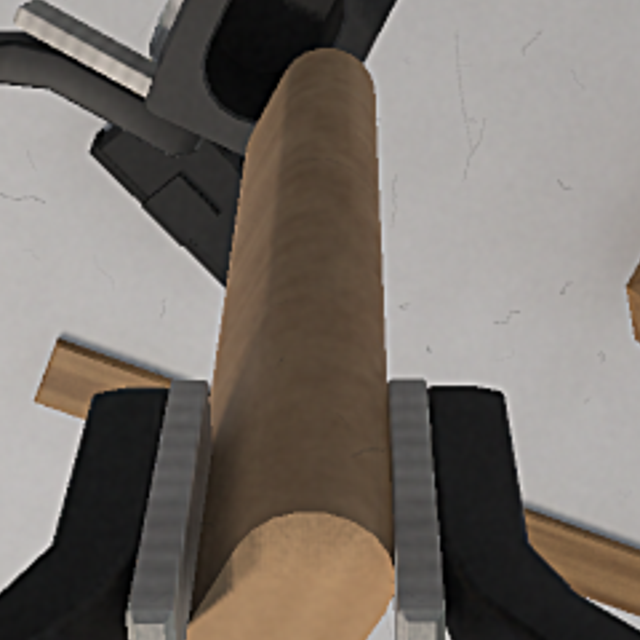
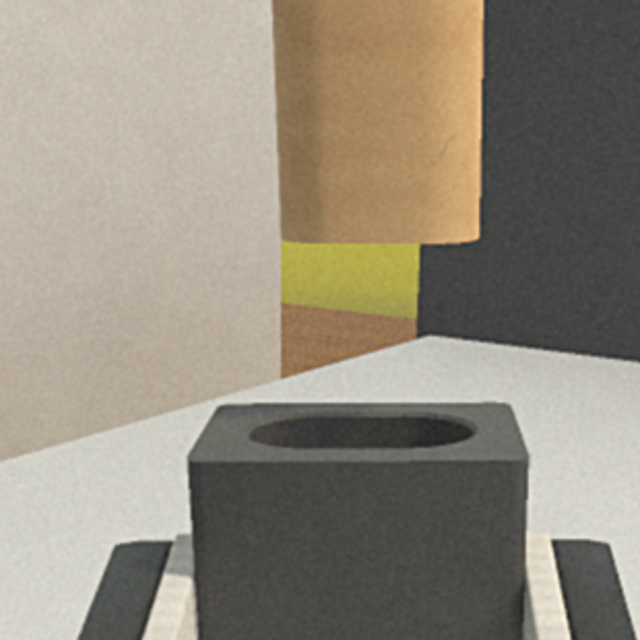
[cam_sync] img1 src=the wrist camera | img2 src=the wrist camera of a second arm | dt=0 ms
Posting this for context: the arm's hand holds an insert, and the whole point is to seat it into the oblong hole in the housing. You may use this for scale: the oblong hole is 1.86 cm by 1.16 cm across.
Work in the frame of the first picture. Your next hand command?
Move the insert 4.4 mm left and 3.3 mm closer to the camera. Then push it straight in.
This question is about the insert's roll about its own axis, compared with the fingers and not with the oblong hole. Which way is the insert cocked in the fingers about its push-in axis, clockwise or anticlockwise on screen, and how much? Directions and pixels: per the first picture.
clockwise, 29°
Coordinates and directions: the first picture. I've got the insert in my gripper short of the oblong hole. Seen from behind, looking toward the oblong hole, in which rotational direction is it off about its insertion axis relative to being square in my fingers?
Clockwise
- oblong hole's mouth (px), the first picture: (274, 40)
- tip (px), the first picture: (310, 125)
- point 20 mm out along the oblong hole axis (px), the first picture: (265, 107)
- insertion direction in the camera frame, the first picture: [0.01, -0.51, 0.86]
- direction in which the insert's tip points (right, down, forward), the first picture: [0.01, -0.51, 0.86]
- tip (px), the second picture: (379, 237)
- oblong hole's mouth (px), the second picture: (361, 429)
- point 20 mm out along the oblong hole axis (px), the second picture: (357, 176)
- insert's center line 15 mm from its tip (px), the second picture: (377, 40)
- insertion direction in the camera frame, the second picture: [0.01, 0.94, 0.35]
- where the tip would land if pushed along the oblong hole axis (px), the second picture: (381, 413)
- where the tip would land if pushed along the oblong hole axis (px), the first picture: (313, 74)
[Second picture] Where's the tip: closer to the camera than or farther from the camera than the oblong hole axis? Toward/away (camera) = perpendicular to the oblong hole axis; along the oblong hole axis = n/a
farther
